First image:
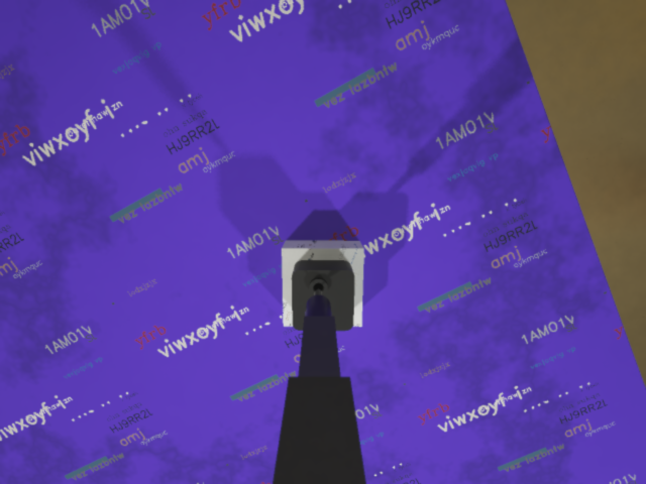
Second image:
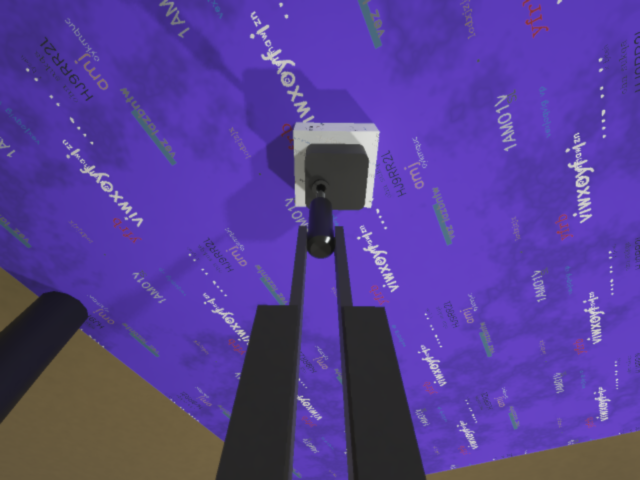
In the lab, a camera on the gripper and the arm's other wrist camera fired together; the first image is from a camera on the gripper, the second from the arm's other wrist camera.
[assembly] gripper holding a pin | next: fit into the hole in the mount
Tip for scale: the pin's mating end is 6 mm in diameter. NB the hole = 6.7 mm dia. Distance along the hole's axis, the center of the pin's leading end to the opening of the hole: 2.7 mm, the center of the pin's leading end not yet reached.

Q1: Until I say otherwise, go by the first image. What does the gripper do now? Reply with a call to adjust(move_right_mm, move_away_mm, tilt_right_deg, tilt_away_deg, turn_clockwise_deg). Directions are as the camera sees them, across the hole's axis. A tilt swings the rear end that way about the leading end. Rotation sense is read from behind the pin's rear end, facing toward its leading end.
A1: adjust(0.0, 0.0, 0, 0, 0)
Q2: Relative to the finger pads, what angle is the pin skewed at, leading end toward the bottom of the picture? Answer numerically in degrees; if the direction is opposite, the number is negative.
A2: 0
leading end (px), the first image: [318, 289]
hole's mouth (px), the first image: [318, 287]
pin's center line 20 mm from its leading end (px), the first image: [318, 301]
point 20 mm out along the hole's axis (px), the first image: [318, 299]
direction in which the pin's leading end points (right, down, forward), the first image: [0.00, -0.21, 0.98]
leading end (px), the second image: [320, 190]
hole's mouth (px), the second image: [320, 188]
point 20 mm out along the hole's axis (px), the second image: [320, 200]
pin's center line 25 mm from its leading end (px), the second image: [320, 205]
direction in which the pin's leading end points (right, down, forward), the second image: [0.01, -0.52, 0.86]
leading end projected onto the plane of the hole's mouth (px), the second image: [320, 188]
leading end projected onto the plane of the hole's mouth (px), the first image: [318, 287]
